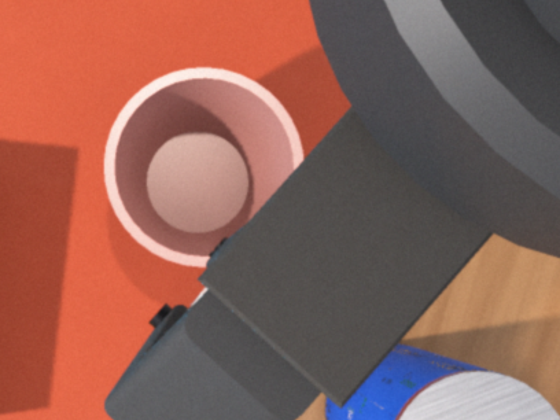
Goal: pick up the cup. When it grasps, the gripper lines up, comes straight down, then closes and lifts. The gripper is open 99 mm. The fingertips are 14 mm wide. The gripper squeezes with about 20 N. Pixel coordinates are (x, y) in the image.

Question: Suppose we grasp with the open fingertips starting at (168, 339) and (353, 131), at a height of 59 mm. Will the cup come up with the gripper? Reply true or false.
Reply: false
